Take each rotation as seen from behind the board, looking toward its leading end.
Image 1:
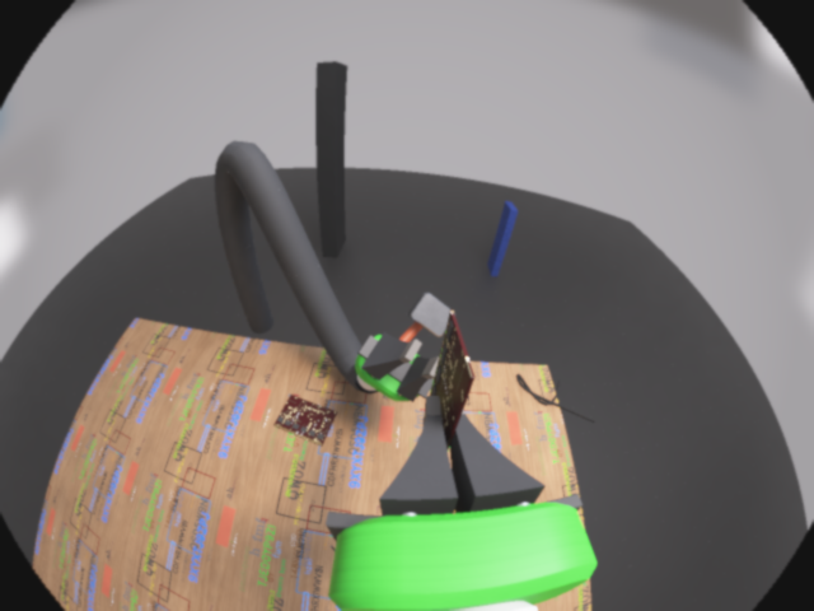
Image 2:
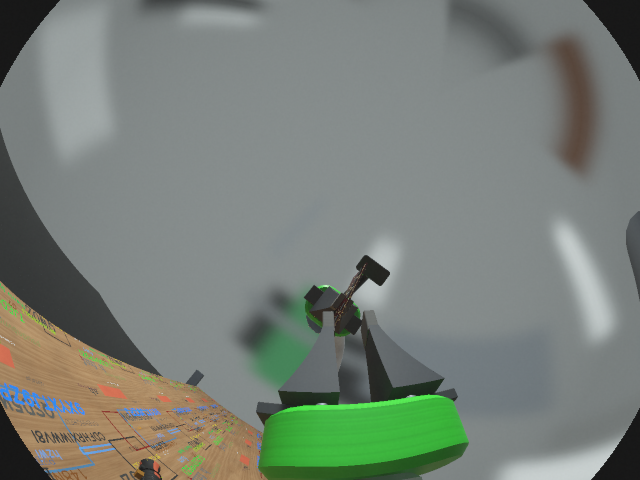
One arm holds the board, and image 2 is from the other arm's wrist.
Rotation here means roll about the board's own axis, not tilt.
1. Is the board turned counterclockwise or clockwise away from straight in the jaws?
clockwise
